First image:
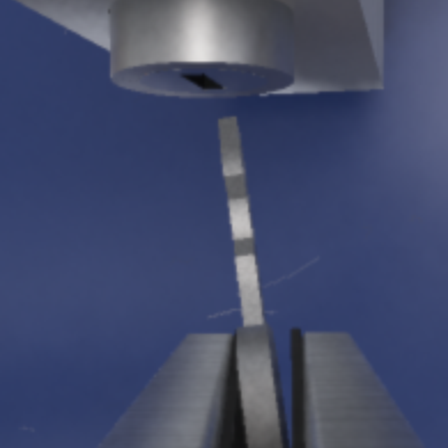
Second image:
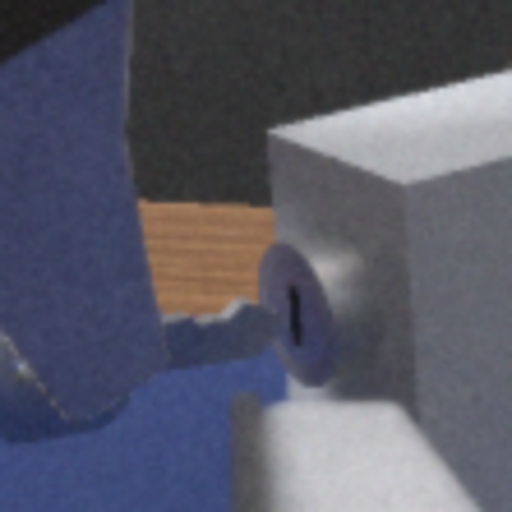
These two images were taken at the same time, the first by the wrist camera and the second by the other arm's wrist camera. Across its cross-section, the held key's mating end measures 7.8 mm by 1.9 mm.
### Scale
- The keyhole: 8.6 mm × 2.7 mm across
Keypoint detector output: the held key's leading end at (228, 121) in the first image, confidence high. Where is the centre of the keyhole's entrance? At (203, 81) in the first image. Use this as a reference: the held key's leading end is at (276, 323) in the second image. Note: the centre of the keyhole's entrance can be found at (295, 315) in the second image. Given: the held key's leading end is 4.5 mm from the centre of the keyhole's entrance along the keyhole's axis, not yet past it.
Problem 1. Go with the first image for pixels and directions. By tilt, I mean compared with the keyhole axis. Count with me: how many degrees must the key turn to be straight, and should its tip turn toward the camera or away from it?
13 degrees, toward the camera.
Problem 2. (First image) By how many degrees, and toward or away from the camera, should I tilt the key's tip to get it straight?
13 degrees, toward the camera.
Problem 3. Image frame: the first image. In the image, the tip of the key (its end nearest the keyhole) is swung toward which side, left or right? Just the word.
left
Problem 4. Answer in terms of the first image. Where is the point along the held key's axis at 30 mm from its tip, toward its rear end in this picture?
(266, 403)
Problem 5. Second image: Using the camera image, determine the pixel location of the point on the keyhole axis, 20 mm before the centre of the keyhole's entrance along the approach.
(159, 354)
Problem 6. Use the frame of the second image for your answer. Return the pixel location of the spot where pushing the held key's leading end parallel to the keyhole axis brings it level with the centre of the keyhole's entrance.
(306, 314)
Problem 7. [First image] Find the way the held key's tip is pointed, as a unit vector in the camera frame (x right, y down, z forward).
[-0.14, -0.98, 0.14]
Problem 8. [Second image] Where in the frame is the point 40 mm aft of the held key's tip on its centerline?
(11, 362)
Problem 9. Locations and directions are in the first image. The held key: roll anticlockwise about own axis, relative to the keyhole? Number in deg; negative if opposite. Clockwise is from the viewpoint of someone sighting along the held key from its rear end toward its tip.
-10
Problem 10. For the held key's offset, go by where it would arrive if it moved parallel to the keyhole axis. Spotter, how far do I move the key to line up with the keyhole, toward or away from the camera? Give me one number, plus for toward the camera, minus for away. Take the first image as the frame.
-1.7 mm
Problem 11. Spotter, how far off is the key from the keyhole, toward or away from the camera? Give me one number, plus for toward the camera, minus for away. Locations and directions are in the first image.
+1.7 mm
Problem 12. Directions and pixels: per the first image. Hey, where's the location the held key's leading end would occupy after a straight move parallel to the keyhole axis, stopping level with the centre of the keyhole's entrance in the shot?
(227, 78)
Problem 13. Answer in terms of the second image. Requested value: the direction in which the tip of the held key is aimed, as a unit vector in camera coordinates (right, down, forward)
[0.81, -0.08, 0.59]
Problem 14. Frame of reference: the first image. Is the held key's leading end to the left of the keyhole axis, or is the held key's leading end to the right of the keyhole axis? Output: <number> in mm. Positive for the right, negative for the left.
+2.5
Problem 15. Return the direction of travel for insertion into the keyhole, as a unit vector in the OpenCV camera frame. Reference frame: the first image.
[-0.01, -1.00, -0.08]
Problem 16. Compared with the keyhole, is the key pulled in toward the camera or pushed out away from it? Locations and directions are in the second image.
Pulled in
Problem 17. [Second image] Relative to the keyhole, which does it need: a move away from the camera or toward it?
away
